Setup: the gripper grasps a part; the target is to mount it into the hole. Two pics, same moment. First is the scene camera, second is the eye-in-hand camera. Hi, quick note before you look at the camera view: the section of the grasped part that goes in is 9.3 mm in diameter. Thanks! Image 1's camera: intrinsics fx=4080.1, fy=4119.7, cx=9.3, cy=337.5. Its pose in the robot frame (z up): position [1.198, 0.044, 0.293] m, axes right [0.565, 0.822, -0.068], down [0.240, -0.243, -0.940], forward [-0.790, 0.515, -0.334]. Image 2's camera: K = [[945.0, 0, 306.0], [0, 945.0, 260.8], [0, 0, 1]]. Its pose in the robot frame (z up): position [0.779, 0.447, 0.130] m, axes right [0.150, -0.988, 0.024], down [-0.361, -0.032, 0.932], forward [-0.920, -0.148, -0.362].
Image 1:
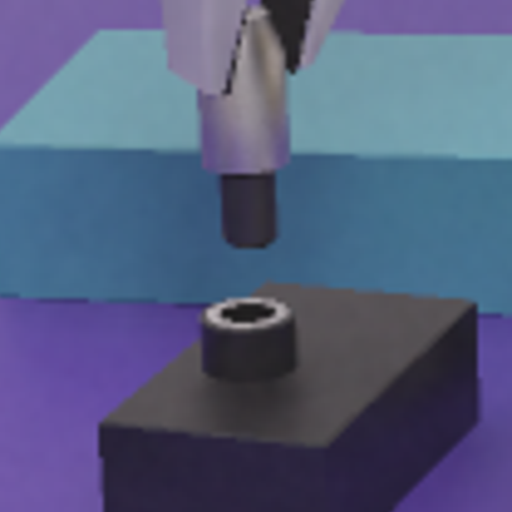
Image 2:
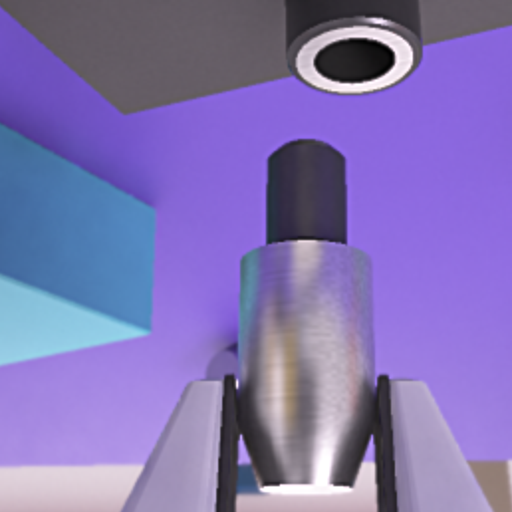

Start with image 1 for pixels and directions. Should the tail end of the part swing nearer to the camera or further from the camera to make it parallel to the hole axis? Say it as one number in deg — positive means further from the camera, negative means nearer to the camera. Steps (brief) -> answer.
If it were straight, the part would be seen about 72° from end-on
It's seen about 74° from end-on
Its tail end leans 74 - 72 = 2° further from the camera, so its leading end points nearer to the camera
Answer: -2
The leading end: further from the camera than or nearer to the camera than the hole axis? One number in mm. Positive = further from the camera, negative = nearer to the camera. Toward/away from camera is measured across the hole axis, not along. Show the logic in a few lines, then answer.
Image 1: leading end at (251, 244), hole at (247, 313)
Image 2: leading end at (306, 151), hole at (354, 61)
Let g be the gap along the axis, d the offset away from image 1's camera, and s the offset to the right in image 1
s ≈ 1.2 mm
In image 1 it looks 11.4 mm out along the axis: 0.94 g + 0.33 d = 11.4
In image 2 it looks -6.2 mm across the axis (right is positive): -0.76 d - 0.65 s = -6.2
Solving: g = 9.6 mm, d = 7.1 mm
Answer: 7.1
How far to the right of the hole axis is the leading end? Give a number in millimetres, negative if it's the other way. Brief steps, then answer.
Leading end at (251, 244), hole at (247, 313)
Gap along the axis ≈ 9.6 mm
Pushed straight in, it lands at (253, 298)
Its miss has a component of 7.3 px to the right
Scale that way ≈ 6.02 px/mm
Offset = 7.3 / 6.02 = 1.2 mm
Answer: 1.2
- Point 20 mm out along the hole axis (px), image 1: (241, 197)
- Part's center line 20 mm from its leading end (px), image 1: (244, 126)
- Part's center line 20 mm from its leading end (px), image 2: (306, 314)
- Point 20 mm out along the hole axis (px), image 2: (362, 217)
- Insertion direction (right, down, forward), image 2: [-0.02, -0.93, 0.36]
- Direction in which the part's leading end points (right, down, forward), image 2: [0.00, -0.94, 0.33]
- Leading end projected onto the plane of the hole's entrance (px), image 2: (304, 81)
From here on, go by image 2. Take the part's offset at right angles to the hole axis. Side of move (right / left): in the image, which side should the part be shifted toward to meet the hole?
Right
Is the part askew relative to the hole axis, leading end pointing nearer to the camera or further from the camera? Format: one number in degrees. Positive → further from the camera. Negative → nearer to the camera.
-2
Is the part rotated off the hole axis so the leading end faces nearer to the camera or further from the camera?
Nearer
